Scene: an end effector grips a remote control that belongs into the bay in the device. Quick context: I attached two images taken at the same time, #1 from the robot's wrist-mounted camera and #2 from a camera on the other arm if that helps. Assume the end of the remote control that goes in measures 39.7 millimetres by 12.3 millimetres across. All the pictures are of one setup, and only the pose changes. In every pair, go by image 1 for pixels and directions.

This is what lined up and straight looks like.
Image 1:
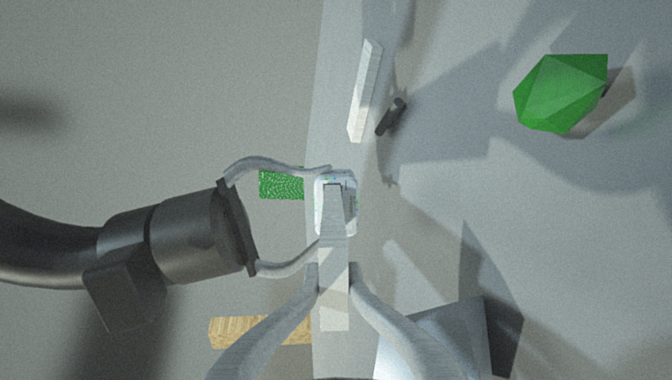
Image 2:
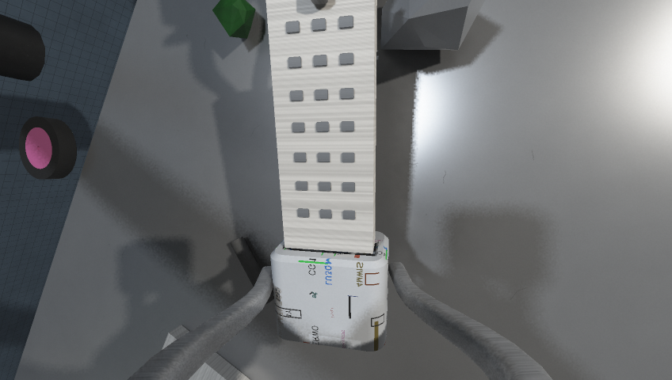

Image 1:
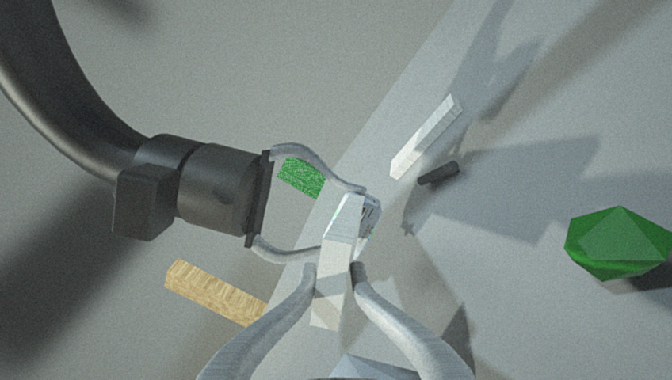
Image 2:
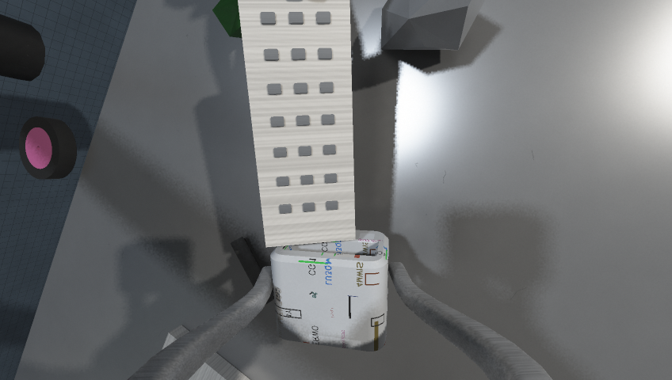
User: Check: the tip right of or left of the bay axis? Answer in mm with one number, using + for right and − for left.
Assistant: 2.2
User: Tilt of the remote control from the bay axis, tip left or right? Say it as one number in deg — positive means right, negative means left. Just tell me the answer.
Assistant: 1
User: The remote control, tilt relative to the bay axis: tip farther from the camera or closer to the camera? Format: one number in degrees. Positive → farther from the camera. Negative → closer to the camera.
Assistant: 1
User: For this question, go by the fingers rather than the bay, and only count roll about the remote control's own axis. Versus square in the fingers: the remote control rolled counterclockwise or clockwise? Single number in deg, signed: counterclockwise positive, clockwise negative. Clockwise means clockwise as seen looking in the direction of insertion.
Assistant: -9
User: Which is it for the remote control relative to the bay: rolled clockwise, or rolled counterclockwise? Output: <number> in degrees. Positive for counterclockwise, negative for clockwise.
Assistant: 18

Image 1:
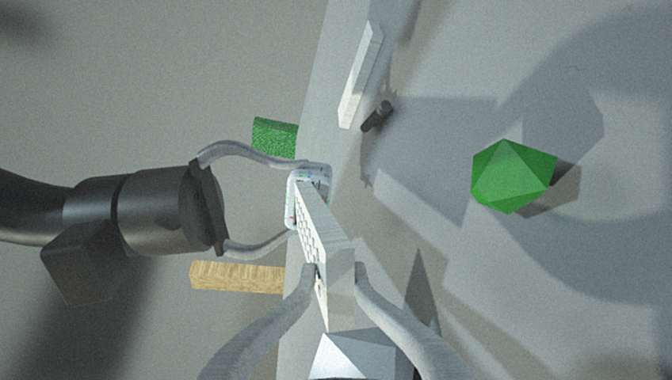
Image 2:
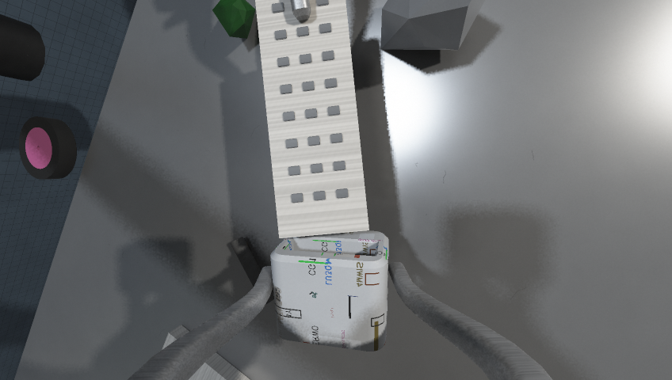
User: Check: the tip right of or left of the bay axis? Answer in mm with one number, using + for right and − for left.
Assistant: 0.1
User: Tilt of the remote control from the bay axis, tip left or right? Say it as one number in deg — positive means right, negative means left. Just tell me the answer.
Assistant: -12
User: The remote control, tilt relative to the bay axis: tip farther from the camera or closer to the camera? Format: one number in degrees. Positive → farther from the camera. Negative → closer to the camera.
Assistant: 9
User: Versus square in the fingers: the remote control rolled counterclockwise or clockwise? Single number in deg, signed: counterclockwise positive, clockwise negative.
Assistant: 1
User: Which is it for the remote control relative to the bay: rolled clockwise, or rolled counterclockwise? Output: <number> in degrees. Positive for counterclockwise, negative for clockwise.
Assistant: 8

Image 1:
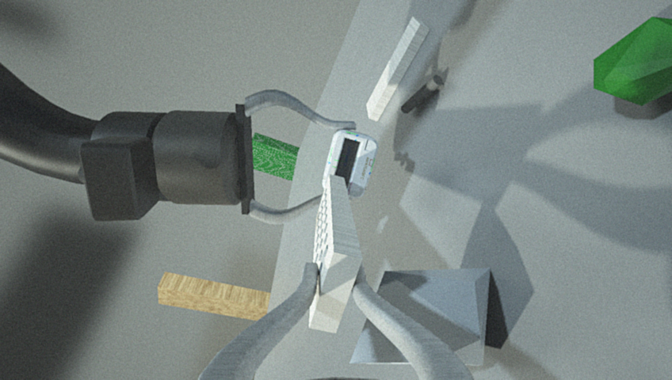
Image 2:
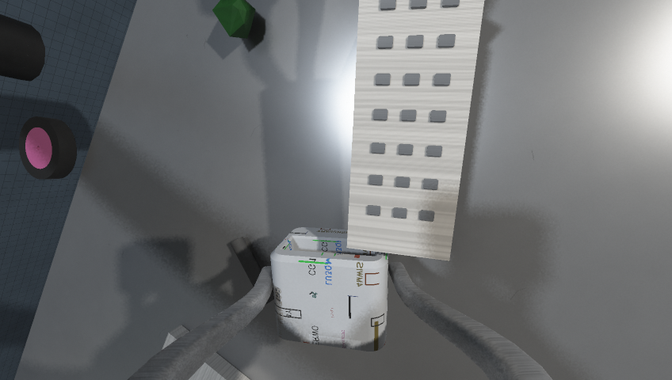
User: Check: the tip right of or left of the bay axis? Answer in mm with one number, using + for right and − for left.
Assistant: -13.4
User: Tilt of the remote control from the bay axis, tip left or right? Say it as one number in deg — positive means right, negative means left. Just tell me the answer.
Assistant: -2
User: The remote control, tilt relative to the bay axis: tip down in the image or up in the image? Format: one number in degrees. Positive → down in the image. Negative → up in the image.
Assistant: -4
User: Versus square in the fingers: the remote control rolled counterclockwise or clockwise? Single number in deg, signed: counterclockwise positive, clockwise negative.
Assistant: -17
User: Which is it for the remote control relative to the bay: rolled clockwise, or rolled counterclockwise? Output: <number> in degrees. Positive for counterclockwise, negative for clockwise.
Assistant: -1
